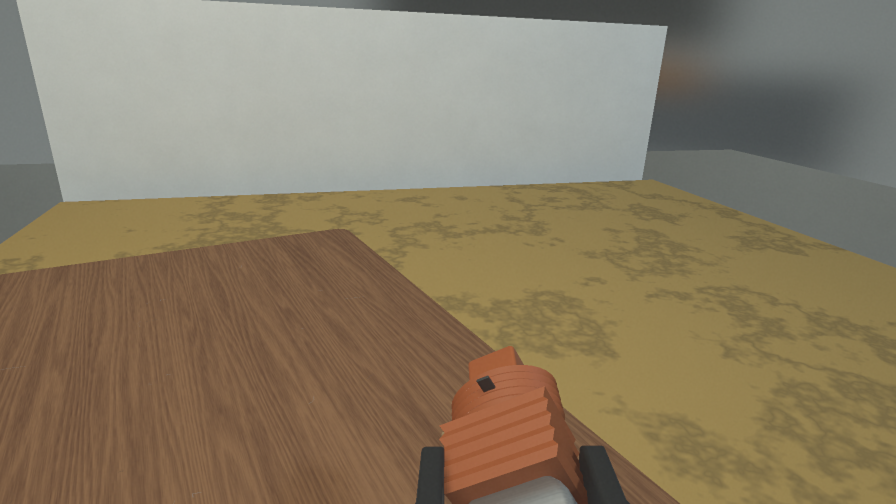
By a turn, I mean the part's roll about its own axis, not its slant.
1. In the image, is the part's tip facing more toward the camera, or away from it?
away
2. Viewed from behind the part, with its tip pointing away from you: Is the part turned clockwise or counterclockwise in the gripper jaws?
counterclockwise
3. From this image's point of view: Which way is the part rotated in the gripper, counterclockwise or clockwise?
counterclockwise
